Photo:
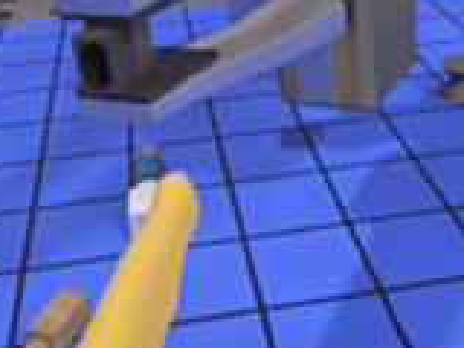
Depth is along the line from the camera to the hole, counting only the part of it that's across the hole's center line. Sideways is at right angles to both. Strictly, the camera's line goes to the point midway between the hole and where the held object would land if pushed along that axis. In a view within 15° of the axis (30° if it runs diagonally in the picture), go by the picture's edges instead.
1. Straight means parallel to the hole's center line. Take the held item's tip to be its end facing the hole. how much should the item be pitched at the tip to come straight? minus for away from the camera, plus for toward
+18°
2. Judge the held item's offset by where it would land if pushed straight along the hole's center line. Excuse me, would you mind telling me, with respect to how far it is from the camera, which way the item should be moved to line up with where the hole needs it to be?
Nearer the camera
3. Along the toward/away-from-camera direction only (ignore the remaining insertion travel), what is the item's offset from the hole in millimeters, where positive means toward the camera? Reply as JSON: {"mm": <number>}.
{"mm": -7.6}
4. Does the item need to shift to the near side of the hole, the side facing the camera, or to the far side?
near
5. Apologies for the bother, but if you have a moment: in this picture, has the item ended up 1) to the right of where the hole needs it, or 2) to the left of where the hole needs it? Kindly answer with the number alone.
1
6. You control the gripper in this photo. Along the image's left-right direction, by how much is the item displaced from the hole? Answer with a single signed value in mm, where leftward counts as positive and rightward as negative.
-32.9 mm
